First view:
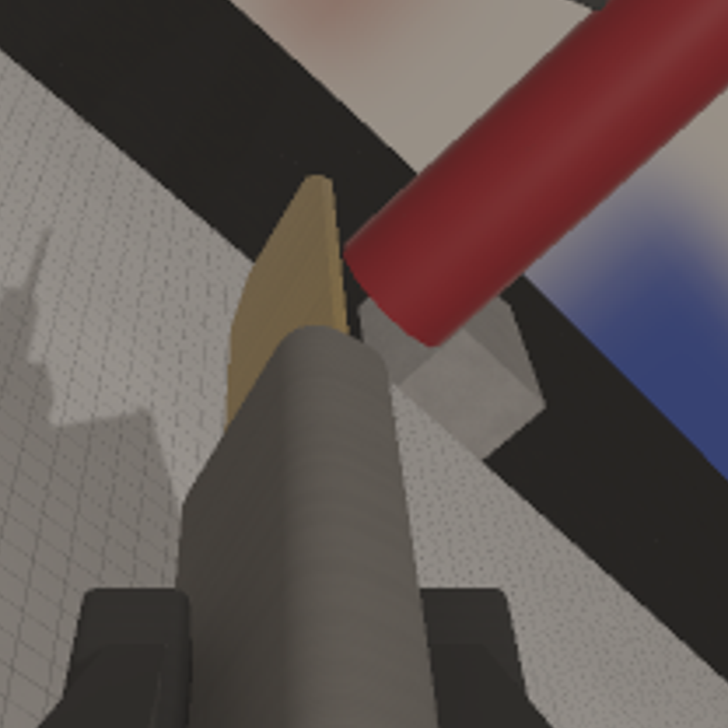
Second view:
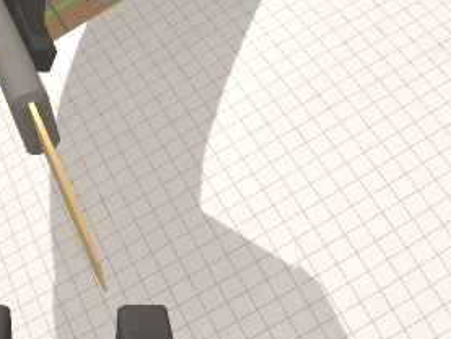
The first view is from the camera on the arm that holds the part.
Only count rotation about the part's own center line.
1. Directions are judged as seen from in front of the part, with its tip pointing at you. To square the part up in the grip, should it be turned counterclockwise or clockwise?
Clockwise

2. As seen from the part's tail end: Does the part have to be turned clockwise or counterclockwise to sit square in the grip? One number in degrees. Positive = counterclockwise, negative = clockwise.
29

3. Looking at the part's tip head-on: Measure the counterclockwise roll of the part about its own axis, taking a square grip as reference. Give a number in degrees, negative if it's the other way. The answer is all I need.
29
